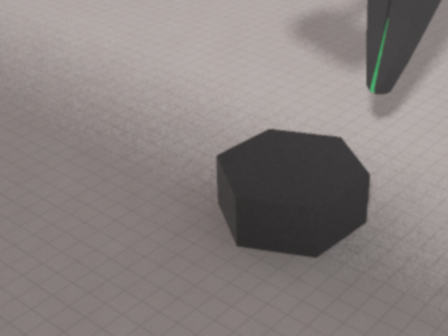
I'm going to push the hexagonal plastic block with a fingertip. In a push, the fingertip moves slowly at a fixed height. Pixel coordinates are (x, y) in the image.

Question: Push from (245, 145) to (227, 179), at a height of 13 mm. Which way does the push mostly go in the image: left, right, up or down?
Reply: down

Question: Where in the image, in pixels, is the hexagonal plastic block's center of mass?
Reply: (291, 189)

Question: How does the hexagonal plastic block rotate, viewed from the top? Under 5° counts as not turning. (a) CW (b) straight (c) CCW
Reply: c
